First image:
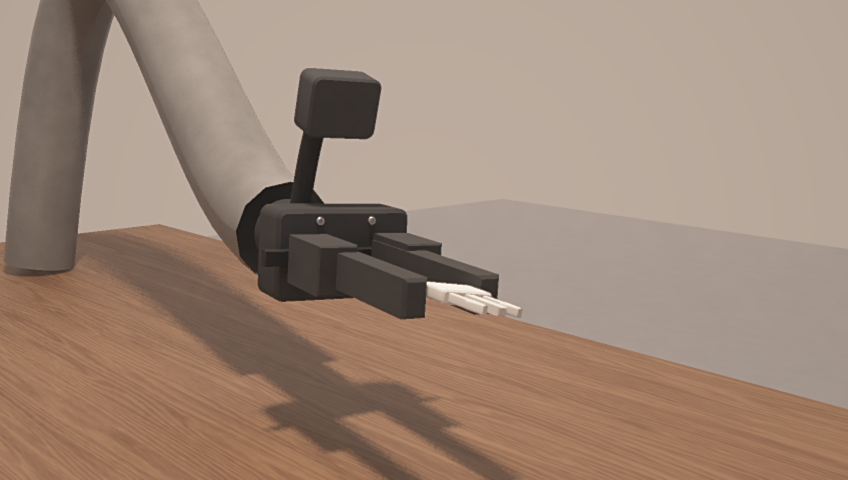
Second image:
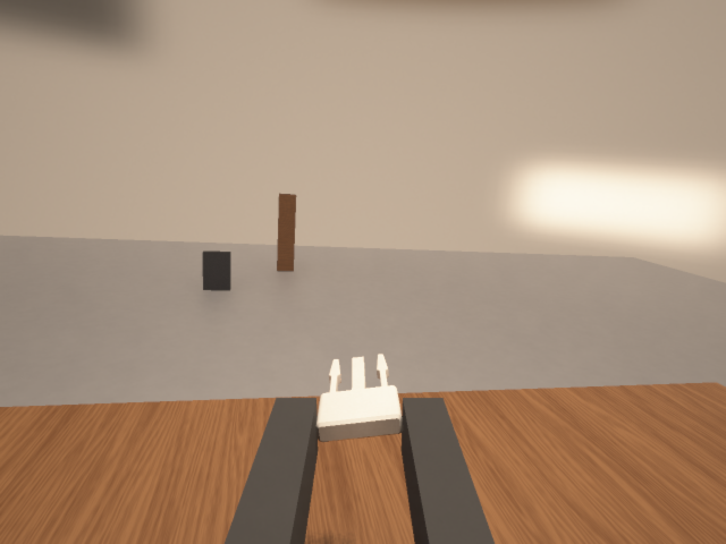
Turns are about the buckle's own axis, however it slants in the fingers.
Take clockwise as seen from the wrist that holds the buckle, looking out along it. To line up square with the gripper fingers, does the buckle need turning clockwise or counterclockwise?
Clockwise
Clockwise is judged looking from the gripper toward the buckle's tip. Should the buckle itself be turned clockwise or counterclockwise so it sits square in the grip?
Clockwise
